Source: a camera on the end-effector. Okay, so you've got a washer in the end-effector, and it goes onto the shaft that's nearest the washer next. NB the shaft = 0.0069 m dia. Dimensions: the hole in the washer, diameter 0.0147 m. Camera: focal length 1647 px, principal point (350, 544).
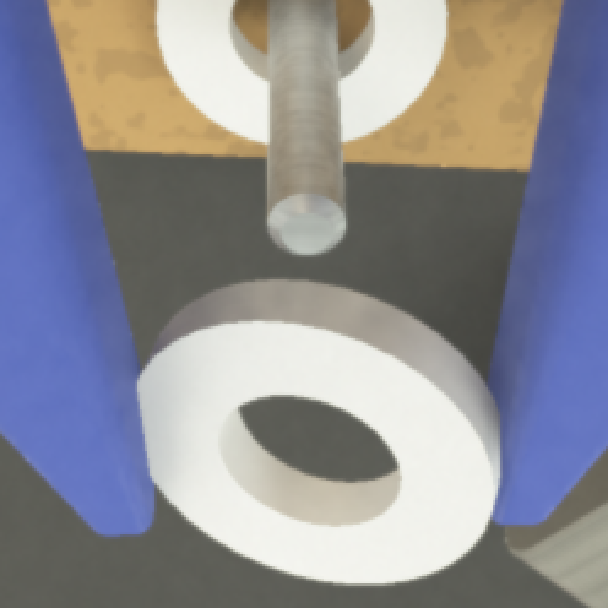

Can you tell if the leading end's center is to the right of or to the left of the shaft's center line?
right
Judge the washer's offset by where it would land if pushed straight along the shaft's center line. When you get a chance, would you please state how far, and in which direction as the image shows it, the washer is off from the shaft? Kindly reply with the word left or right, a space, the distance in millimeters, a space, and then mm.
right 1.1 mm
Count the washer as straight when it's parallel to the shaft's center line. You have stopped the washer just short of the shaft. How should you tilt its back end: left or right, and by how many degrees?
Right, 17°
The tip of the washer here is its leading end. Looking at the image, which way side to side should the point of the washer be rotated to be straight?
Left
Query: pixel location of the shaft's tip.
(307, 233)
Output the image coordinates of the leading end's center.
(325, 418)
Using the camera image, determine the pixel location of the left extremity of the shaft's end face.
(281, 234)
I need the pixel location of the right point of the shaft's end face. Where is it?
(333, 232)
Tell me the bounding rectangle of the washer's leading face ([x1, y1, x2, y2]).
[152, 277, 506, 540]
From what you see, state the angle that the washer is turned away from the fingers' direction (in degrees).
73°
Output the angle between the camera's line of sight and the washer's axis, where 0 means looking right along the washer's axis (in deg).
49°
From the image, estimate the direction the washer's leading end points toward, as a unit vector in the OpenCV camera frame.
[0.26, -0.75, 0.61]
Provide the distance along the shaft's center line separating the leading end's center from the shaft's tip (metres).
0.0227 m
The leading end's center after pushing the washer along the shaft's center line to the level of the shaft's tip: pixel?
(320, 233)
